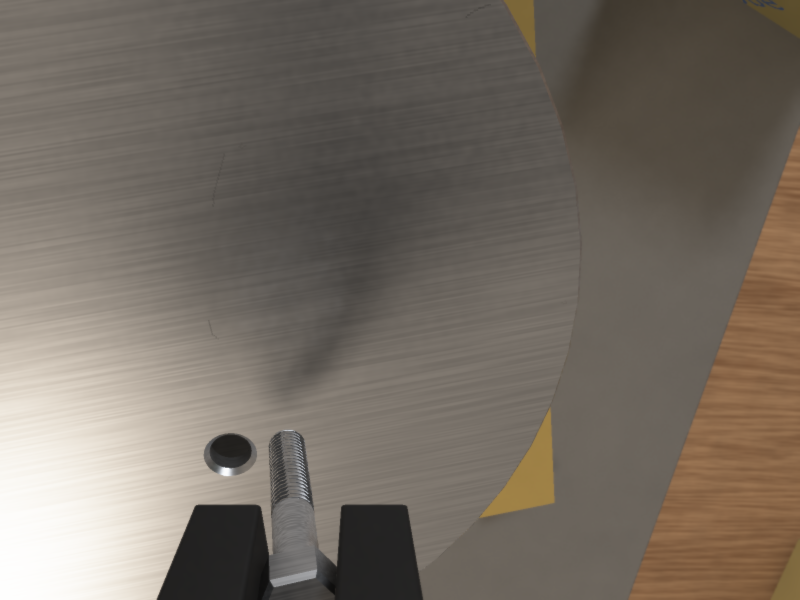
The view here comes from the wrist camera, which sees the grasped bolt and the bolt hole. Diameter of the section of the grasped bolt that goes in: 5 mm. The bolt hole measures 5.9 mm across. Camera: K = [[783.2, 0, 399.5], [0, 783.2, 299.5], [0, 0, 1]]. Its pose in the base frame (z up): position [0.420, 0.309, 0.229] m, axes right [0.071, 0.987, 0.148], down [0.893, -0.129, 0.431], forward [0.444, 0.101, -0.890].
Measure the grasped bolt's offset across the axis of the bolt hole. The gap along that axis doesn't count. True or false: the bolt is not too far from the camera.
True
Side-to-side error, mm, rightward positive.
7.6 mm
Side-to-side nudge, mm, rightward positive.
-7.6 mm
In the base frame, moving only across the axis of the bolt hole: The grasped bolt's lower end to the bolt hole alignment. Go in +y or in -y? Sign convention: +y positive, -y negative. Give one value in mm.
-8.5
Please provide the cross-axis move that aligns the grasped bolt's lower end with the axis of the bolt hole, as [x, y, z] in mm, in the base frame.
[4.7, -8.5, 0.0]
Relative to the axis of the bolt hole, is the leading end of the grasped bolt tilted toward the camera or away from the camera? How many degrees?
Away, 7°
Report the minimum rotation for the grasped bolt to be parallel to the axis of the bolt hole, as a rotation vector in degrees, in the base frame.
[2, 7, 0]
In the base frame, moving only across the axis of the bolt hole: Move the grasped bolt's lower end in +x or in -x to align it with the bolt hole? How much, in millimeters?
+x, 4.7 mm
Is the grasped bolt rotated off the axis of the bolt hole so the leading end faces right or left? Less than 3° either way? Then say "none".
none
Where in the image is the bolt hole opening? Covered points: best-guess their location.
(230, 454)
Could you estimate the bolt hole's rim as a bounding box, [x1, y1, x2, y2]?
[209, 437, 251, 471]
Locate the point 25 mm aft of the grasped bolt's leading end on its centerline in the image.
(296, 562)
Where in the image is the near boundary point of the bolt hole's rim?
(230, 437)
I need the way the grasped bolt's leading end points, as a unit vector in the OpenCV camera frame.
[-0.18, -0.31, 0.93]
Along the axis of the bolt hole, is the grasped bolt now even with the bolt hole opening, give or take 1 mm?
No
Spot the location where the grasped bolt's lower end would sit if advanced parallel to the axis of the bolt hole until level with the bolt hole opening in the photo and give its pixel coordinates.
(286, 418)
